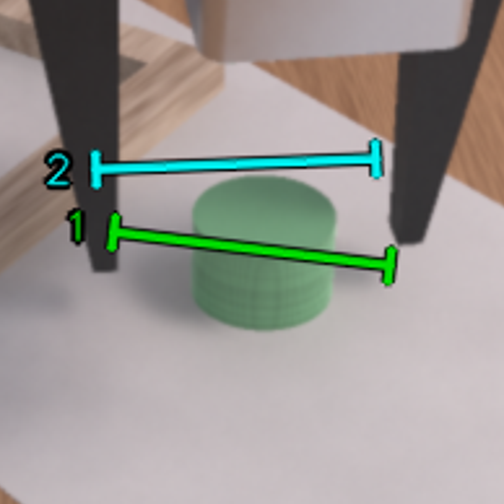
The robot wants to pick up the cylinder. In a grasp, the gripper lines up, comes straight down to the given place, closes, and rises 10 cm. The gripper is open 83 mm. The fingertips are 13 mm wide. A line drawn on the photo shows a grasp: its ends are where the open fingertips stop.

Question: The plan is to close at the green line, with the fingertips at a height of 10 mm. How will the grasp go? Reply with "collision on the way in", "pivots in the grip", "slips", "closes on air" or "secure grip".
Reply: secure grip
